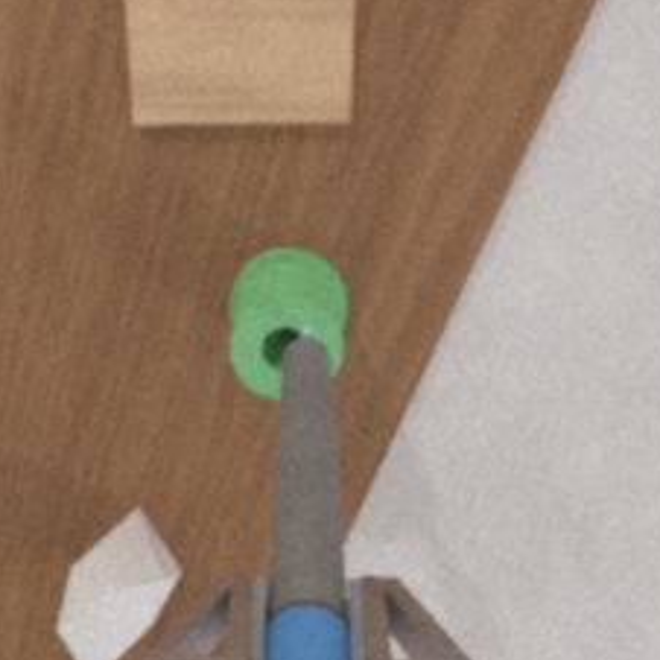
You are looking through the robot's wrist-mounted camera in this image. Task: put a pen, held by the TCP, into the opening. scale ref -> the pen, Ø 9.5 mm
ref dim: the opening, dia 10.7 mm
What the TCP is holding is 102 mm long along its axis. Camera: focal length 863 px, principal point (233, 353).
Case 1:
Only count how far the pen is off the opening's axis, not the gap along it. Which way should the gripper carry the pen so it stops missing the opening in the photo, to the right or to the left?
It should carry it to the left.

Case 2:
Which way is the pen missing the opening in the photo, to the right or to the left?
It's missing it to the right.

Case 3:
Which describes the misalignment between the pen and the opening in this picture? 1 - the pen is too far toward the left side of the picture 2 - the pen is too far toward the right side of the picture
2

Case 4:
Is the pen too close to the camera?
Yes.

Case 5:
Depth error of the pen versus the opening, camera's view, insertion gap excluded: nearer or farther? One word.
nearer
